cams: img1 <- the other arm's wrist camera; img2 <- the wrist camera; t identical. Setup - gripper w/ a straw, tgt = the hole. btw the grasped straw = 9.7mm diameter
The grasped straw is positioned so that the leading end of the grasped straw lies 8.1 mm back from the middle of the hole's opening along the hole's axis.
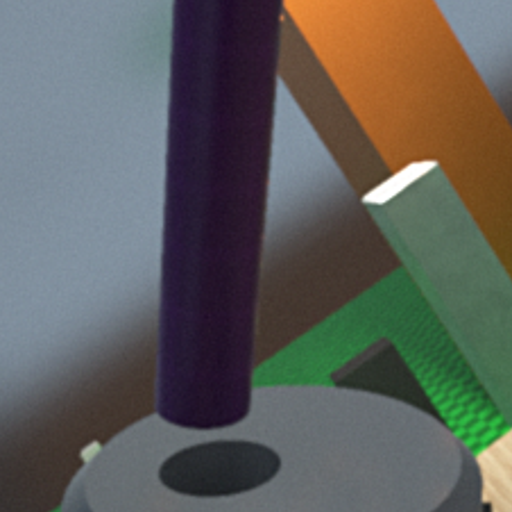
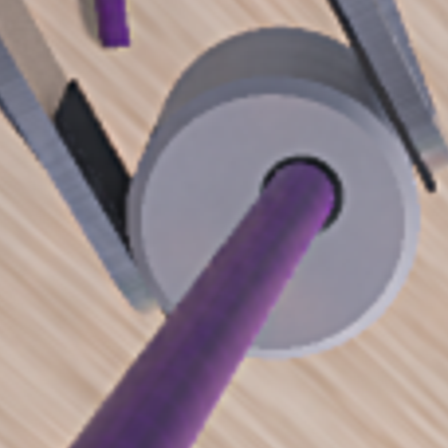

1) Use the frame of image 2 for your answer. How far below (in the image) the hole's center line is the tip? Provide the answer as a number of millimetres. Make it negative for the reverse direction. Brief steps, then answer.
Tip at (300,195), hole at (301,196)
Gap along the axis ≈ 8.1 mm
Pushed straight in, it lands at (301,181)
Its miss has a component of 14.5 px toward the top of the picture
Scale that way ≈ 6.38 px/mm
Offset = 14.5 / 6.38 = 2.3 mm
Final answer: -2.3
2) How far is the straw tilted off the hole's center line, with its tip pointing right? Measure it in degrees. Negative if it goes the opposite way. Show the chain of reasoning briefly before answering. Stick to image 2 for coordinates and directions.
Tip at (300,195)
50 mm back along its center line: (233,296)
If it were straight, that would be at (294,302)
The difference has a component of 61.3 px left
At about 8.32 px/mm, that's 61.3 / 8.32 = 7.4 mm
Its tail end leans asin(7.4 / 50) = 9° that way, so its tip points right
Final answer: 9
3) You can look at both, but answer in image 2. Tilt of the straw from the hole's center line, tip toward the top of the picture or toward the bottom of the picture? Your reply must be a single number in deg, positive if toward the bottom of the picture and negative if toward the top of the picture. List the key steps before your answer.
Tip at (300,195)
50 mm back along its center line: (233,296)
If it were straight, that would be at (294,302)
The difference has a component of 4.2 px toward the top of the picture
At about 7.97 px/mm, that's 4.2 / 7.97 = 0.5 mm
Its tail end leans asin(0.5 / 50) = 1° that way, so its tip points toward the bottom of the picture
Final answer: 1
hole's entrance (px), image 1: (220,466)
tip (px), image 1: (203,405)
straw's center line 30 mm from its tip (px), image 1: (221,123)
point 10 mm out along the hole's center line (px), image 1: (215,380)
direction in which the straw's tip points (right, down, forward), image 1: [-0.14, 0.93, 0.35]
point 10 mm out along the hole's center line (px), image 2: (300,213)
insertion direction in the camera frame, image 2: [0.03, -0.20, 0.98]
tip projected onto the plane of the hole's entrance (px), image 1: (207,476)
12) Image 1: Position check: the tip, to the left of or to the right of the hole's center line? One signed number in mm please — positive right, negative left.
-1.4
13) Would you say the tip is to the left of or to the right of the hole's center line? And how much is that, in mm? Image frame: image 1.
left, 1.4 mm
